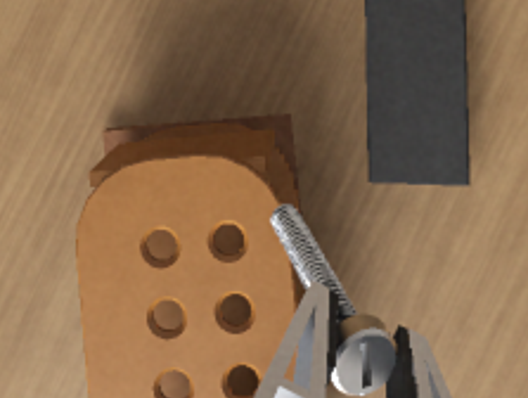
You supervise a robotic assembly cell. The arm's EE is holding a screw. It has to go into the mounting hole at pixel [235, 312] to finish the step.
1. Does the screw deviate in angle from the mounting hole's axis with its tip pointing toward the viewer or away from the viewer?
toward

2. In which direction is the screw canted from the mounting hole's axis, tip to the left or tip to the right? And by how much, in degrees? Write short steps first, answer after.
Tip at [283, 216]
30 mm back along its center line: [346, 329]
If it were straight, that would be at [267, 293]
The difference has a component of 86.6 px to the right
At about 7.27 px/mm, that's 86.6 / 7.27 = 11.9 mm
Its back end leans asin(11.9 / 30) = 23° that way, so its tip points to the left
=> left, 23°

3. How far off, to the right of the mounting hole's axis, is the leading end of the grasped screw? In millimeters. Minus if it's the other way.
4.4

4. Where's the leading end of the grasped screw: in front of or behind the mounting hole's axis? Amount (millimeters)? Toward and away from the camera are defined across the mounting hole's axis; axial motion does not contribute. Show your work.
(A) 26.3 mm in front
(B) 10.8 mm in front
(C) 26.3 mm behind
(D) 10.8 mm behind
Tip at [283, 216], mounting hole at [235, 312]
Gap along the axis ≈ 17.0 mm
Pushed straight in, it lands at [290, 185]
Its miss has a component of 137.7 px toward the viewer
Scale that way ≈ 5.23 px/mm
Offset = 137.7 / 5.23 = 26.3 mm
=> A

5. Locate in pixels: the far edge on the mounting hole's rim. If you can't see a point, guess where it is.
[231, 328]
